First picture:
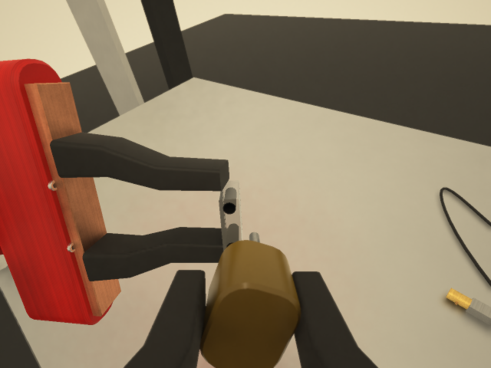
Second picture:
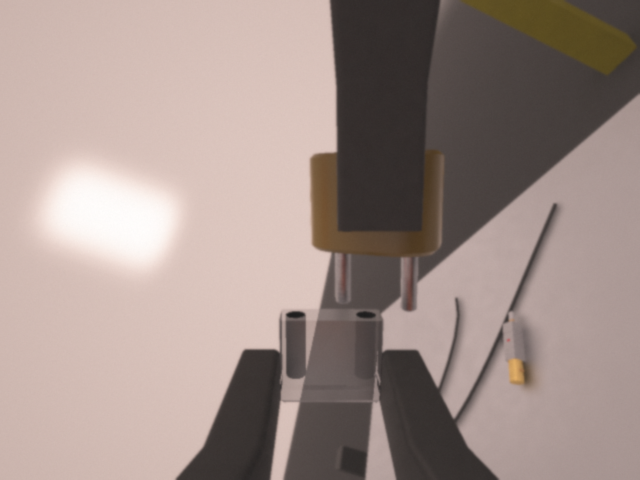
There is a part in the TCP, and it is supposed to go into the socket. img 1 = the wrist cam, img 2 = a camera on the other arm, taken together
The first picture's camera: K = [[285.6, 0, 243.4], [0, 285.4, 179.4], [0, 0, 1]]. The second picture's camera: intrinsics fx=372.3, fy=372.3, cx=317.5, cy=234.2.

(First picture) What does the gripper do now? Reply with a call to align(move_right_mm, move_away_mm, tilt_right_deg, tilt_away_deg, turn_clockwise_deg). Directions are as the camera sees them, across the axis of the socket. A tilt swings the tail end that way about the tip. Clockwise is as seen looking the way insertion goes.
align(-7.0, -12.3, 0, 1, -22)
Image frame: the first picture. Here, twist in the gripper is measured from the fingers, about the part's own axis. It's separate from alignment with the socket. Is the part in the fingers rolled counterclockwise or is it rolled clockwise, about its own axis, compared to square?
clockwise
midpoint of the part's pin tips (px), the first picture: (246, 254)
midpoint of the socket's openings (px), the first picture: (231, 228)
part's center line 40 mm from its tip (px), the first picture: (249, 327)
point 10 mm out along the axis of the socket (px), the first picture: (230, 241)
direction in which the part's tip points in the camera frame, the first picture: [-0.01, -0.32, 0.95]
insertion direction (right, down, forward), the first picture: [-0.01, -0.34, 0.94]
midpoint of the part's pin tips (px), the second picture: (374, 305)
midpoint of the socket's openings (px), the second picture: (330, 314)
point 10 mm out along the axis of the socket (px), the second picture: (331, 278)
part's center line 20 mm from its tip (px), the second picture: (375, 236)
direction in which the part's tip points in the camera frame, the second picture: [0.02, 0.99, 0.16]
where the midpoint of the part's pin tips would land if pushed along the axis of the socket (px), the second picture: (374, 306)
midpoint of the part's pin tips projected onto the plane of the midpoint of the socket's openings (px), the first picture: (246, 253)
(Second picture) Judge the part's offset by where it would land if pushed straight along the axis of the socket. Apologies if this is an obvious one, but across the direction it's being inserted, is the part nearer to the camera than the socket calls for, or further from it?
further
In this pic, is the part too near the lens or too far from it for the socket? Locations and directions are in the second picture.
Too far
